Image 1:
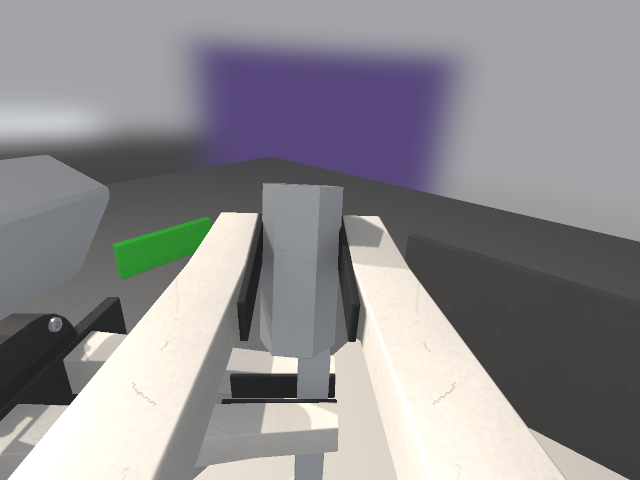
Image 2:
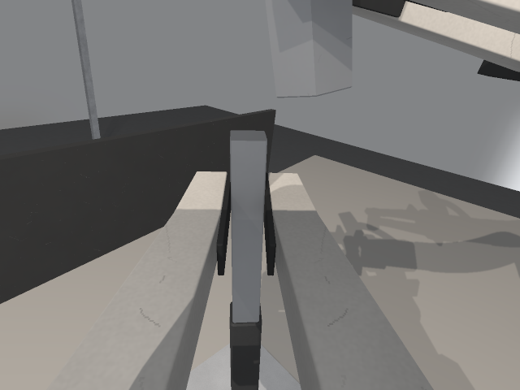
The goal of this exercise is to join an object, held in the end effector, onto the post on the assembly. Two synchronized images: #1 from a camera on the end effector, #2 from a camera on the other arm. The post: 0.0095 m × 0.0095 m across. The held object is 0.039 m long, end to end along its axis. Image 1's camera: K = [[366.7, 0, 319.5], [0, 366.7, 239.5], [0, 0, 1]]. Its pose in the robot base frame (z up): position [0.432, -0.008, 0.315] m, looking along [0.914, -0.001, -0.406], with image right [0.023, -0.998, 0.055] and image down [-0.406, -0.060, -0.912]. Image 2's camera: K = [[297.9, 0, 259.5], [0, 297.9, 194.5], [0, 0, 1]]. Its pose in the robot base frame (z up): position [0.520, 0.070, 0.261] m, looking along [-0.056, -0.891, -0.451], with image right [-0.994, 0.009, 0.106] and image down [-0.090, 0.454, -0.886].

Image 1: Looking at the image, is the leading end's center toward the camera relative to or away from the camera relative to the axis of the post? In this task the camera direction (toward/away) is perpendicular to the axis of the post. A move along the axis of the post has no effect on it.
toward
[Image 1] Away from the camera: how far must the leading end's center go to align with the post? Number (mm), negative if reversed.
15
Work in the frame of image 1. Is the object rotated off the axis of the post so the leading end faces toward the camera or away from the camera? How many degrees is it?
10 degrees toward
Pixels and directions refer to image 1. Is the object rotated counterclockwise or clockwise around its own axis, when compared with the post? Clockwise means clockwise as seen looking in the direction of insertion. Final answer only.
clockwise
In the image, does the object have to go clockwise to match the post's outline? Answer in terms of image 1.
No.
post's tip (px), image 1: [314, 349]
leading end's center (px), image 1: [296, 342]
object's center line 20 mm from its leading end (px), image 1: [299, 265]
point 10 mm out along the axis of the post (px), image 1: [315, 320]
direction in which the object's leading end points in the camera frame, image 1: [-0.05, 0.99, 0.17]
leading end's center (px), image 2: [311, 89]
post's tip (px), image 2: [248, 135]
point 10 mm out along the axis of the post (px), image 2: [248, 96]
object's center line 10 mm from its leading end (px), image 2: [308, 42]
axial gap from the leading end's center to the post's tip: 13 mm
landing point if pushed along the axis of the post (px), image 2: [306, 142]
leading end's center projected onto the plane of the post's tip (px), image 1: [295, 383]
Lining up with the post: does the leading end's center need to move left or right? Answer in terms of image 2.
left
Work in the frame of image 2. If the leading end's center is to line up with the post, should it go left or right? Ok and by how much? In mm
15 mm left
